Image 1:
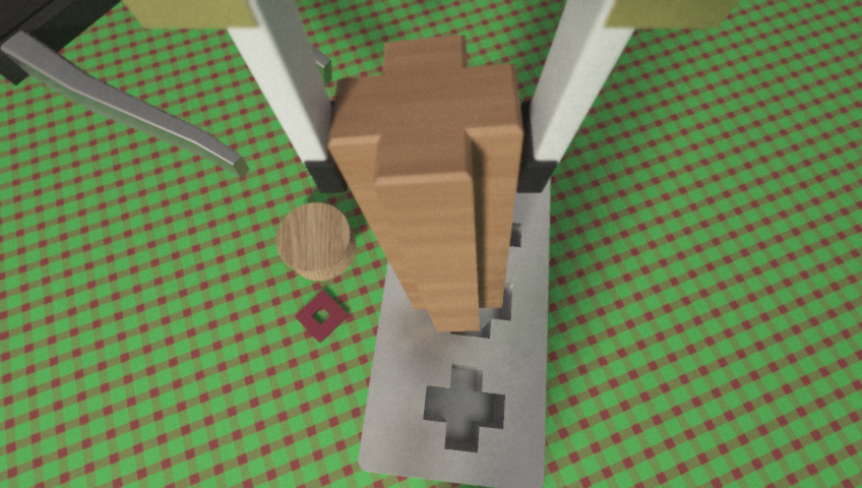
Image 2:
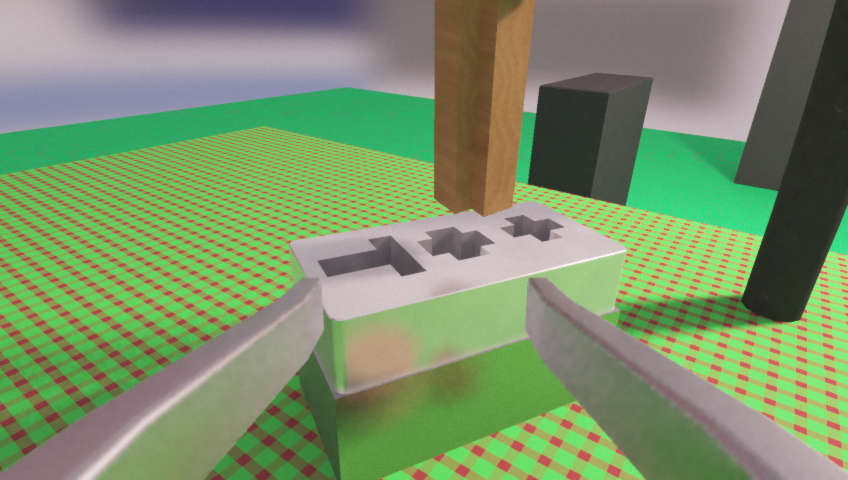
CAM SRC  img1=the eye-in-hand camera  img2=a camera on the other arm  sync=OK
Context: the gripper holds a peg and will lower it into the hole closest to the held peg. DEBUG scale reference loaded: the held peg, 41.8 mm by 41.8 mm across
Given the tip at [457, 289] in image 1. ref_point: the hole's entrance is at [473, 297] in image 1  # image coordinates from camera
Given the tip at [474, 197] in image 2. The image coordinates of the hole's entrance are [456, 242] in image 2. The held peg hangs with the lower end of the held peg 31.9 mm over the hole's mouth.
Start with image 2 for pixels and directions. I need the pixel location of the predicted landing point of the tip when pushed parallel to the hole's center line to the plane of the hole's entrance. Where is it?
[470, 248]

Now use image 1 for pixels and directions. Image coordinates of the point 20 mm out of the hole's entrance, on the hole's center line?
[476, 289]

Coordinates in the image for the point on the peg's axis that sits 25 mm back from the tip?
[453, 270]

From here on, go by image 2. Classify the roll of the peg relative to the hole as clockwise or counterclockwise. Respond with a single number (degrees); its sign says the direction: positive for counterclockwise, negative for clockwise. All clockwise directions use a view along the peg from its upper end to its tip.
6

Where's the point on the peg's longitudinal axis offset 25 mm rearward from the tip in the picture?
[476, 157]

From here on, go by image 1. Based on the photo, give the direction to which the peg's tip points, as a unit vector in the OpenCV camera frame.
[0.12, 0.43, 0.90]

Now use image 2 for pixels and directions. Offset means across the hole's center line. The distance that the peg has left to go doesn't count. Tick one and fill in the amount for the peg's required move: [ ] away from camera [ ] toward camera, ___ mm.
Away from camera, 7 mm

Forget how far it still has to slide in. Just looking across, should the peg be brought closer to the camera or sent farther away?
farther away

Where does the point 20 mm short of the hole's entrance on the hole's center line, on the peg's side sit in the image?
[457, 212]

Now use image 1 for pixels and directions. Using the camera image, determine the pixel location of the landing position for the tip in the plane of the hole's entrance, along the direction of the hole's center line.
[454, 302]

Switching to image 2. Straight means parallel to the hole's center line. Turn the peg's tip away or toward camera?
toward
